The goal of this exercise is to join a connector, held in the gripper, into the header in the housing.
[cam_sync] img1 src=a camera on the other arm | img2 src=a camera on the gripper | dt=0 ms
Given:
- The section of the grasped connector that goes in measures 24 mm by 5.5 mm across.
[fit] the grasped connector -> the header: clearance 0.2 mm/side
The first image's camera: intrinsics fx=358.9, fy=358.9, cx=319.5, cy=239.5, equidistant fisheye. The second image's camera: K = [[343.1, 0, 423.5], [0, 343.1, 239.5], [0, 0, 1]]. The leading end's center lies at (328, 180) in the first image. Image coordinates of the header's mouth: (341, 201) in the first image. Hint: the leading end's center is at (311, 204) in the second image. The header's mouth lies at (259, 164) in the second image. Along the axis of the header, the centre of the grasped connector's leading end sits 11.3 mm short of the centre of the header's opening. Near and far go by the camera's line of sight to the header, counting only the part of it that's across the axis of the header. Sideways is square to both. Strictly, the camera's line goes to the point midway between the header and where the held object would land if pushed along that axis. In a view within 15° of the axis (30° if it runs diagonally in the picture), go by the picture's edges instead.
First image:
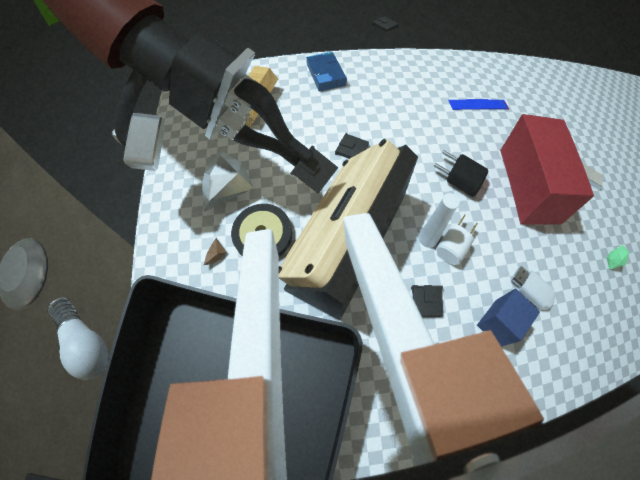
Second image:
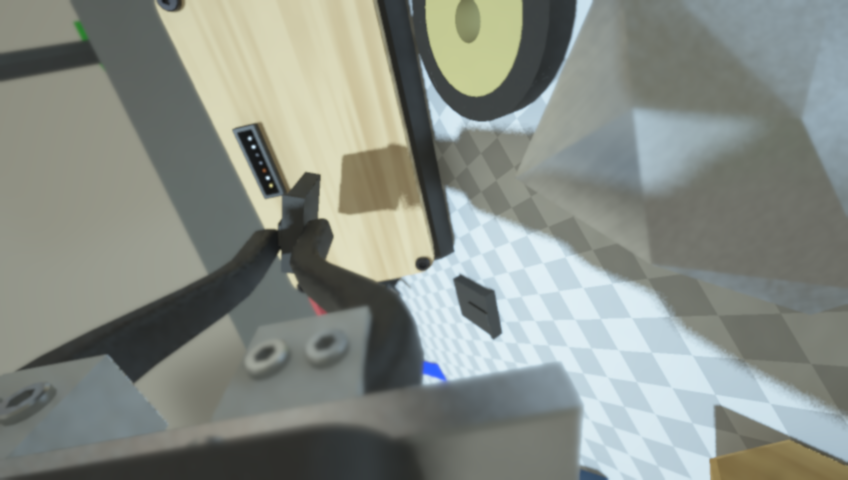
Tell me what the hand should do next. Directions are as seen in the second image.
Swing the connector's back end 2° left, pivoting on its leading end. Twist it 24° counterclockwise, as seen from its back end. Move the connector 20.1 mm left and 11.5 mm toward the top of the picture. Then slide it straight in.
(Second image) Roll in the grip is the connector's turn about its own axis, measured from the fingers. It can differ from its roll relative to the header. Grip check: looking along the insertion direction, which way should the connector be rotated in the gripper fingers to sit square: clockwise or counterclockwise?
Counterclockwise
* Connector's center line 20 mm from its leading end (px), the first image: (306, 163)
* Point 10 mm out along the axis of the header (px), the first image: (330, 192)
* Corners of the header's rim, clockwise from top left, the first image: (347, 189), (351, 187), (335, 215), (331, 216)
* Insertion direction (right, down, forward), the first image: [0.76, 0.57, 0.32]
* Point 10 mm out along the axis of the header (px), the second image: (247, 172)
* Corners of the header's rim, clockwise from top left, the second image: (236, 132), (251, 128), (280, 192), (265, 196)
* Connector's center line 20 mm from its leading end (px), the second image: (296, 230)
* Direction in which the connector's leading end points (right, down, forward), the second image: [-0.06, -0.48, 0.88]
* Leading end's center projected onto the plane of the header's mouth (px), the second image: (319, 193)
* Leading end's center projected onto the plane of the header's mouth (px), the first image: (339, 189)
